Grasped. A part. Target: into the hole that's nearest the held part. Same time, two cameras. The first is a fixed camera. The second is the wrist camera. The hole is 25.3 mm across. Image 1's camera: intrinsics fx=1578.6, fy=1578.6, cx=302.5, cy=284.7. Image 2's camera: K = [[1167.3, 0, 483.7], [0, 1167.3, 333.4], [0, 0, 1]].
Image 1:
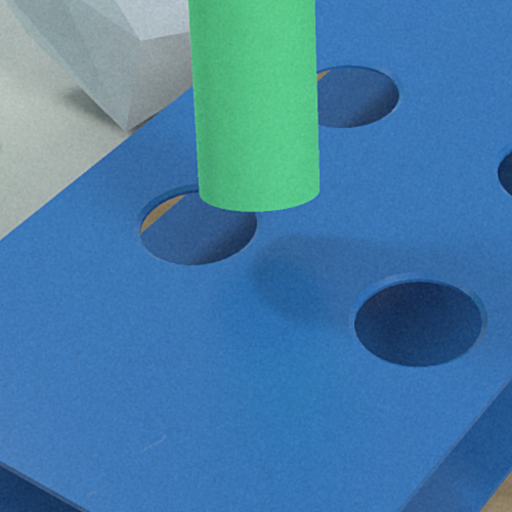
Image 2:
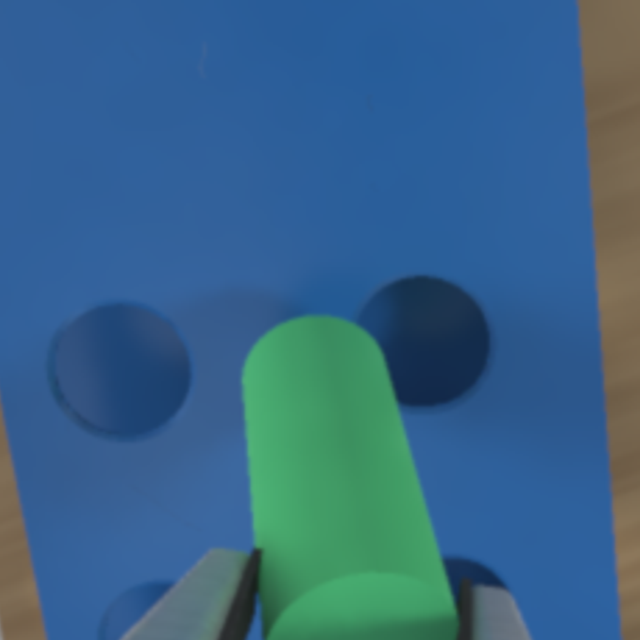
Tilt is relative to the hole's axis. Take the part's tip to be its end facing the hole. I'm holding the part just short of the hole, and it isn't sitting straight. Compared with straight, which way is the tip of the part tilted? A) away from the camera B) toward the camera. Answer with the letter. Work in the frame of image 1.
B
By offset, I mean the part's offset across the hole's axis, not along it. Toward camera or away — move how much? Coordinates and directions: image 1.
11.7 mm away from the camera.
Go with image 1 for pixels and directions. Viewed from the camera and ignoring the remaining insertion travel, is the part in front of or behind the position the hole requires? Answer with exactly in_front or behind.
in_front
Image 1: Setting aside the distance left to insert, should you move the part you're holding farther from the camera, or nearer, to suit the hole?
Farther
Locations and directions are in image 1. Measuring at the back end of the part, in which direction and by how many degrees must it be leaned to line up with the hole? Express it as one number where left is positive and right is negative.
+4°
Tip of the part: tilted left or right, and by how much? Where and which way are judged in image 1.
Left by 4°
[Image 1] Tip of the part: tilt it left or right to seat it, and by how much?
Right by 4°
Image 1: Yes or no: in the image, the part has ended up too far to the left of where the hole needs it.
No
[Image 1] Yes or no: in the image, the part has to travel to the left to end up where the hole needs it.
Yes
